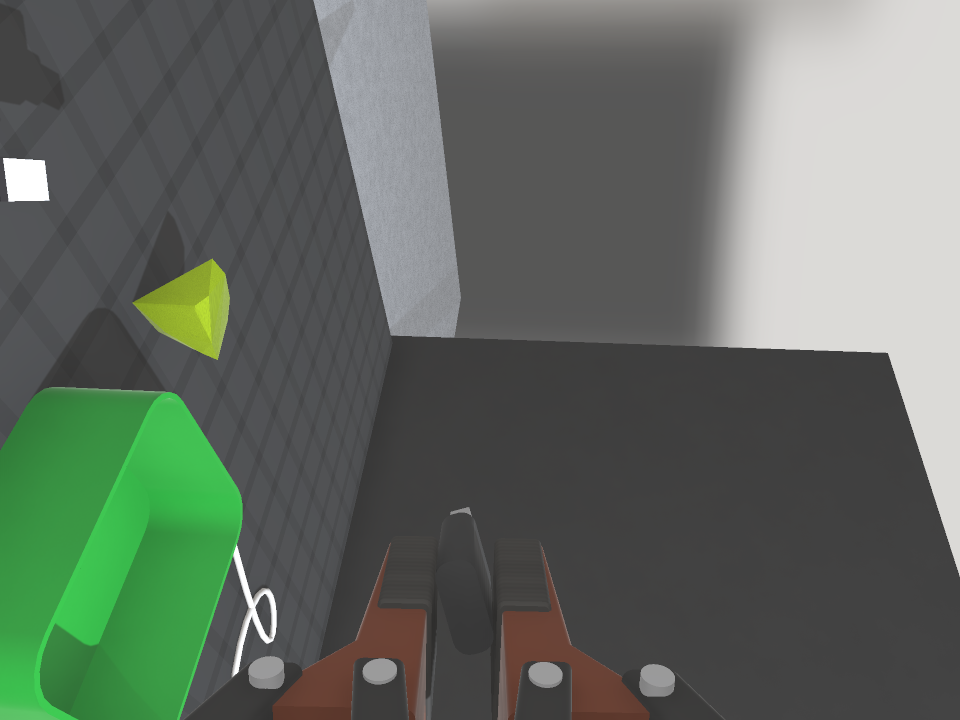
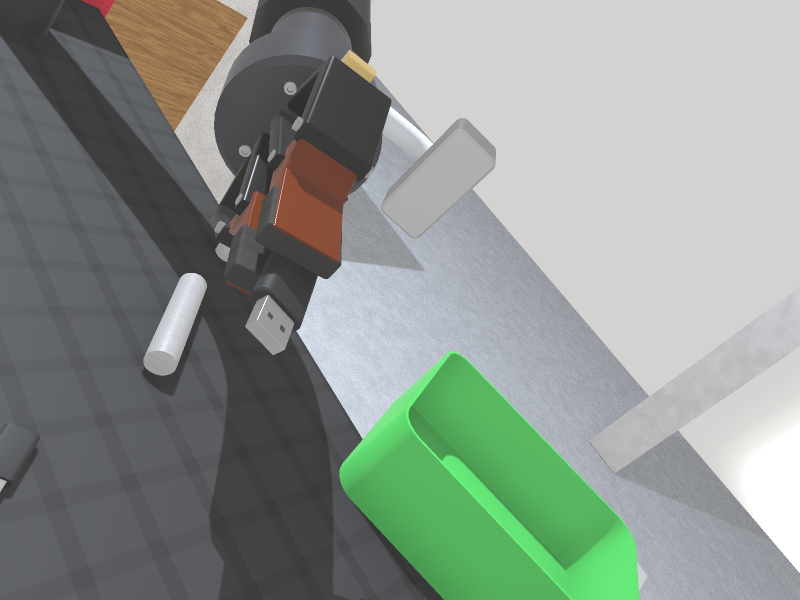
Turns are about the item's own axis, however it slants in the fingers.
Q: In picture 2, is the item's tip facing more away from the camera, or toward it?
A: Toward

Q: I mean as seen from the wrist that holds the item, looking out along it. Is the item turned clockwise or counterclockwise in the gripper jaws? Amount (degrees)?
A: 17° counterclockwise

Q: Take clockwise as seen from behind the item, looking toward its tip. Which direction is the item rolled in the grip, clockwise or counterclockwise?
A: Counterclockwise
